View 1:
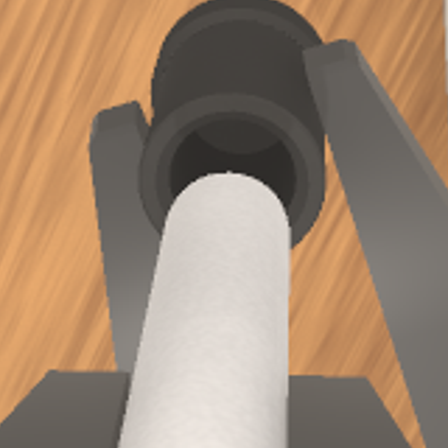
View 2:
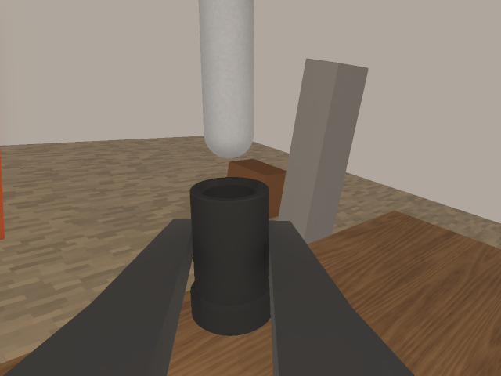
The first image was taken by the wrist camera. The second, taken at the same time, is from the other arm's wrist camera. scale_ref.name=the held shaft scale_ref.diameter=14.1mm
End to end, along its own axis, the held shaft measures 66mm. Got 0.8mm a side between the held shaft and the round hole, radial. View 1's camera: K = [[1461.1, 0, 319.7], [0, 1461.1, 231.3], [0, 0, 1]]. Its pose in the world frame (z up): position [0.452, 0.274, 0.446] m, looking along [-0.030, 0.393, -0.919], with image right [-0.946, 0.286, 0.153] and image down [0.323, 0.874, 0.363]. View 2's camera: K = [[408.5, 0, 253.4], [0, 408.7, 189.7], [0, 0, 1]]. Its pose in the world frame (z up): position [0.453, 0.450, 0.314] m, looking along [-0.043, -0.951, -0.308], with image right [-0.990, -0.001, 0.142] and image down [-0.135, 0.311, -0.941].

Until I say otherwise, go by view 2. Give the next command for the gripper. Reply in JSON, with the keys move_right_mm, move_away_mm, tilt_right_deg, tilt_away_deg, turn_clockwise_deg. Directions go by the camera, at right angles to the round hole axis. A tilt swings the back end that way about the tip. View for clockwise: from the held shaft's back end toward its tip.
{"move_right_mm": -0.2, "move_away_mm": -0.1, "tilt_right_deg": 0, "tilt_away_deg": 0, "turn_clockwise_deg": 0}
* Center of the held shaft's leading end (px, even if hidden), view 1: (229, 211)
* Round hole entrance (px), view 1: (232, 183)
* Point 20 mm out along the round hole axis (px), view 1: (224, 251)
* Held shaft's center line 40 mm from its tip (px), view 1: (211, 378)
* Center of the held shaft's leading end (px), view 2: (229, 157)
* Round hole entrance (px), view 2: (229, 187)
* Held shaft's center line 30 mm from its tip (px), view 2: (227, 46)
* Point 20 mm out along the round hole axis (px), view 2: (227, 119)
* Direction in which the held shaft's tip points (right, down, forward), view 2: [0.00, 0.95, 0.30]
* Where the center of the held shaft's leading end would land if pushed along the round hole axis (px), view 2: (230, 187)
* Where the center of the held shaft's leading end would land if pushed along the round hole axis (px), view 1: (233, 182)
